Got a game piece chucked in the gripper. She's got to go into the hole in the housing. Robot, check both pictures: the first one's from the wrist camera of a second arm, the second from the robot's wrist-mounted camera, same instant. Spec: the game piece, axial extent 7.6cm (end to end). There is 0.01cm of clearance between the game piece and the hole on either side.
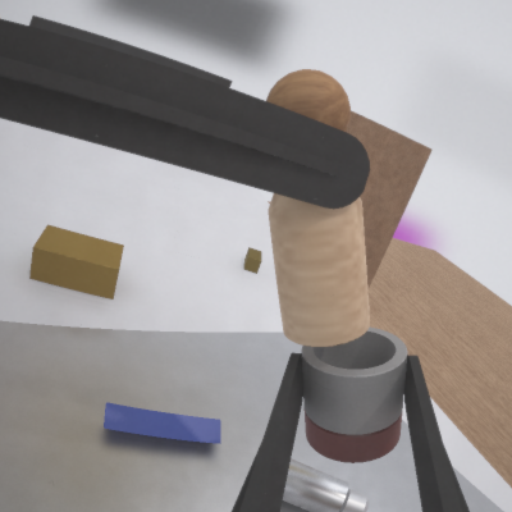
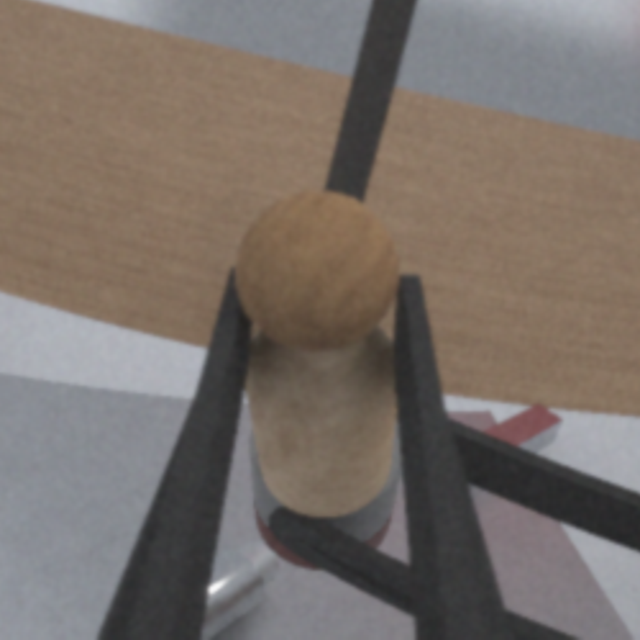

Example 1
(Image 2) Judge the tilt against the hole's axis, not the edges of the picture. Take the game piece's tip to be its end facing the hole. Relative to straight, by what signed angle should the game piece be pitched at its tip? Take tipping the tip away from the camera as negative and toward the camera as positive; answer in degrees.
+4°

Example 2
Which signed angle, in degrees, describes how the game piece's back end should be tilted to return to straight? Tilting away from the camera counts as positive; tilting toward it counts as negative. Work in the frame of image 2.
+4°

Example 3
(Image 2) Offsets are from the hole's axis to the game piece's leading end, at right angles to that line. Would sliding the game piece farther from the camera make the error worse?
No

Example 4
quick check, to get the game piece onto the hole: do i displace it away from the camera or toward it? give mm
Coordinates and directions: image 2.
away from the camera, 9.8 mm

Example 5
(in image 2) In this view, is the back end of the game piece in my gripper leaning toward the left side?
Yes

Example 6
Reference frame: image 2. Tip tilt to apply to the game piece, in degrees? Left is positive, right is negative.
+3°
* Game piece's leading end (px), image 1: (326, 327)
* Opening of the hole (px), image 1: (354, 347)
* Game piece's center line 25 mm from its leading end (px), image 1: (318, 248)
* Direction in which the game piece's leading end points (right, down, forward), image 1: [0.07, 0.97, 0.21]
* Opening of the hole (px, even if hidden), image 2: (327, 443)
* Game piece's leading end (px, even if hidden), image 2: (325, 459)
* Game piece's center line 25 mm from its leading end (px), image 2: (322, 401)
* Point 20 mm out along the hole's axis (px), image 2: (330, 394)
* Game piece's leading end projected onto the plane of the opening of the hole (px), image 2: (324, 480)
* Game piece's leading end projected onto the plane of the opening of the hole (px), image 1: (326, 354)

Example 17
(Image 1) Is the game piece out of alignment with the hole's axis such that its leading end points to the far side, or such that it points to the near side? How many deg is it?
0 degrees

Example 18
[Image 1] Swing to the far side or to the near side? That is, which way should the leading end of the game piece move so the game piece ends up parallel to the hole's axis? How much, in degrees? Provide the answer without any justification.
0 degrees
